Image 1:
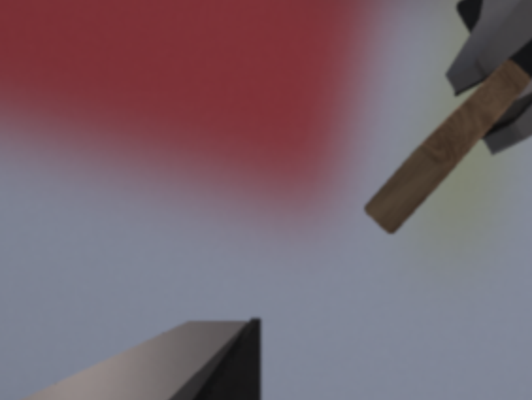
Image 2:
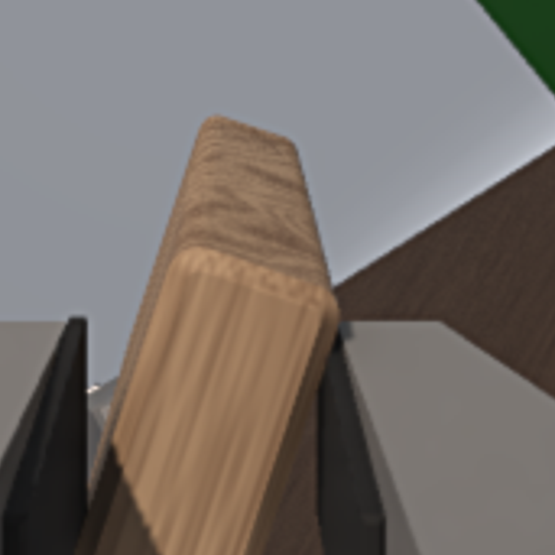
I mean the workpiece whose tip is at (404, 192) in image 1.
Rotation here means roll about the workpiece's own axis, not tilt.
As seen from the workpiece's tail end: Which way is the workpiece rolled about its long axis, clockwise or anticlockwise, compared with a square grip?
Clockwise
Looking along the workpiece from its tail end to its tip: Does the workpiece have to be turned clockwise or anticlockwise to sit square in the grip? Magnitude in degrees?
18 deg anticlockwise
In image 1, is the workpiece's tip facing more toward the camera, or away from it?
Toward
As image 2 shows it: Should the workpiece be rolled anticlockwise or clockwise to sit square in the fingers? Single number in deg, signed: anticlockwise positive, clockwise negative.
+18
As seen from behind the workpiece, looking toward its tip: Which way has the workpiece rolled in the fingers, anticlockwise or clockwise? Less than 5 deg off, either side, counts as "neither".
Clockwise
